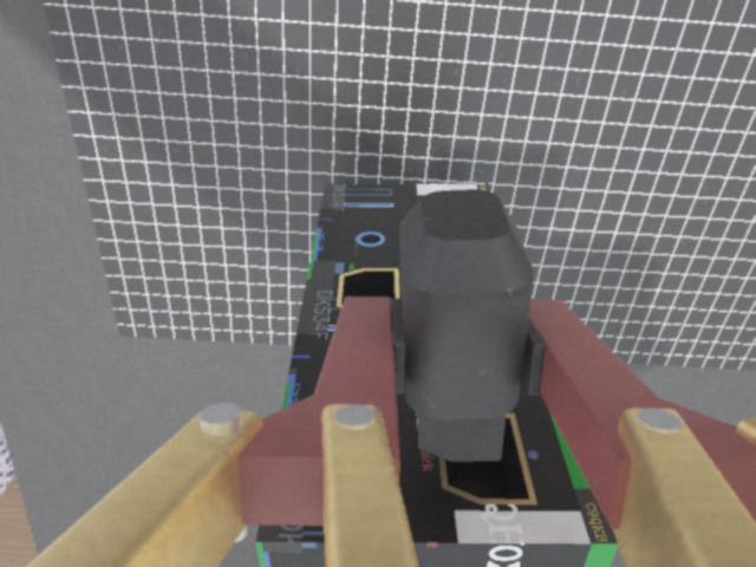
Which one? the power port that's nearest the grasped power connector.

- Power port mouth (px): (481, 455)
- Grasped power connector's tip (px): (454, 420)
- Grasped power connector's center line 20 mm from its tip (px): (457, 343)
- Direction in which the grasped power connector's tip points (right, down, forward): [0.04, 0.83, 0.56]
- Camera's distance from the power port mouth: 12.8 cm
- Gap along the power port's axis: 9 mm
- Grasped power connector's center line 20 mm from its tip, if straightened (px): (462, 343)
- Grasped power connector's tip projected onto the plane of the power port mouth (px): (451, 450)
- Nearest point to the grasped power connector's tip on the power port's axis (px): (486, 425)
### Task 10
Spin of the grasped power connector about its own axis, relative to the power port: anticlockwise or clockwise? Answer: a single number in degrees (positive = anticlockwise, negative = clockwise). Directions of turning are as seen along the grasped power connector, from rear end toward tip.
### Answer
0
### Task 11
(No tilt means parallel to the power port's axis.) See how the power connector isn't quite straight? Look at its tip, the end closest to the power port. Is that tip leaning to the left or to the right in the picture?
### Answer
Right
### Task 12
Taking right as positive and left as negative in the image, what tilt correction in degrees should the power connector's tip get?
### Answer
-2°
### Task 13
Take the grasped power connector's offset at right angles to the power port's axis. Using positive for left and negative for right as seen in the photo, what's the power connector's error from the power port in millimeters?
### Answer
+6 mm
